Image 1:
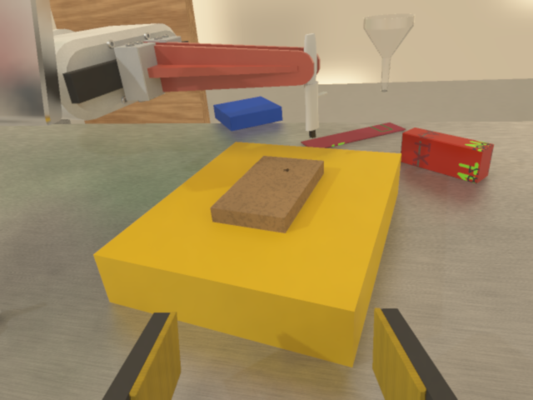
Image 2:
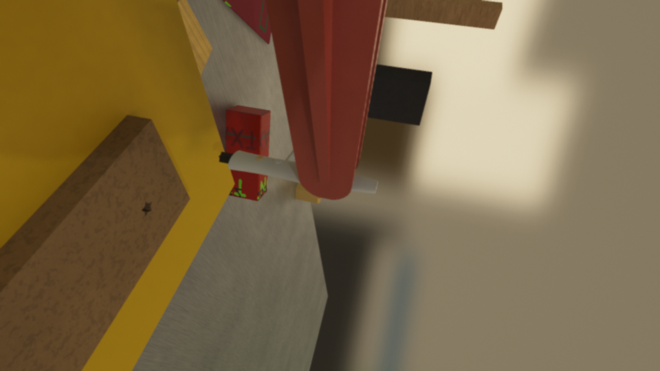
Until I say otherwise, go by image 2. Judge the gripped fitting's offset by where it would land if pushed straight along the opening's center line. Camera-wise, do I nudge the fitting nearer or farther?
nearer
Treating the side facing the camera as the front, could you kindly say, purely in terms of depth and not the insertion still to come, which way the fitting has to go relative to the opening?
Toward the front
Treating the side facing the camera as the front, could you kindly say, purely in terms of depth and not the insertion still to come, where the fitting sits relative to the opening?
Behind it
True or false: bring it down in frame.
True
